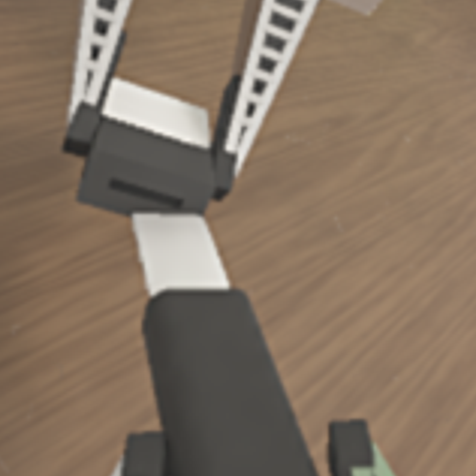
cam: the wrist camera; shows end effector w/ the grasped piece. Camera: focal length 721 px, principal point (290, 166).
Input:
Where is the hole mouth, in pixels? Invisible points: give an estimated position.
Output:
(146, 193)
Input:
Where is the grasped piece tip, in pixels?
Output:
(167, 216)
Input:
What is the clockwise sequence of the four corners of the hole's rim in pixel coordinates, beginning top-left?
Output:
(110, 177), (184, 199), (180, 209), (107, 187)
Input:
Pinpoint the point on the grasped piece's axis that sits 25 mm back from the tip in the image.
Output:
(187, 285)
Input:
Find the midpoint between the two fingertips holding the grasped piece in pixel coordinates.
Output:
(248, 446)
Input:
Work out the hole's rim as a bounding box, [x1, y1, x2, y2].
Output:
[107, 177, 184, 209]
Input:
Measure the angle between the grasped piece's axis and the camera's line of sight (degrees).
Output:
36
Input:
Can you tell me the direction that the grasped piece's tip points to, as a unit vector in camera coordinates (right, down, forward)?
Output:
[-0.30, -0.51, 0.81]
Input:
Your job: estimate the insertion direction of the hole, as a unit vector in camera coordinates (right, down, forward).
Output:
[-0.14, -0.45, 0.88]
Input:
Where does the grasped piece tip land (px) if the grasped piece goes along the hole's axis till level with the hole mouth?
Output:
(167, 208)
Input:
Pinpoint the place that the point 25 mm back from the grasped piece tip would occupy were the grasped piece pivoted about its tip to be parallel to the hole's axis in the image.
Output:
(166, 279)
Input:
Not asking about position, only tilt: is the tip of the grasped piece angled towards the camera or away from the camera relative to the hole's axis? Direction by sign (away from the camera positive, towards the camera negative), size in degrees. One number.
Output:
-4
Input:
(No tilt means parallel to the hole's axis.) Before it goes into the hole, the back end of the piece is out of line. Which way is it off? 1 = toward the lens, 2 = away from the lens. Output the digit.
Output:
2
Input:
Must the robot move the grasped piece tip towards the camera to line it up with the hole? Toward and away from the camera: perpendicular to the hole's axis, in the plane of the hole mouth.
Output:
yes
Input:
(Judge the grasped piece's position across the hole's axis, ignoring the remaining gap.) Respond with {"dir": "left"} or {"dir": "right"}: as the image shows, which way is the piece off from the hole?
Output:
{"dir": "right"}
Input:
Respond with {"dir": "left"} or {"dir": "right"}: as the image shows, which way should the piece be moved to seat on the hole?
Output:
{"dir": "left"}
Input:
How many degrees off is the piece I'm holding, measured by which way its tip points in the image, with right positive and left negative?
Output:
-10°
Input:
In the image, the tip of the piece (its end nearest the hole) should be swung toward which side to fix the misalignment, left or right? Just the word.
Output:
right
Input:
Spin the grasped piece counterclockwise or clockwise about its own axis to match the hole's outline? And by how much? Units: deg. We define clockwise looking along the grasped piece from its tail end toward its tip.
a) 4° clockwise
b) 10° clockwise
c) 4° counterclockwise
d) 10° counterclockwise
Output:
b
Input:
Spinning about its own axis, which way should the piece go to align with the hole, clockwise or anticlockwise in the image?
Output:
It should go clockwise.
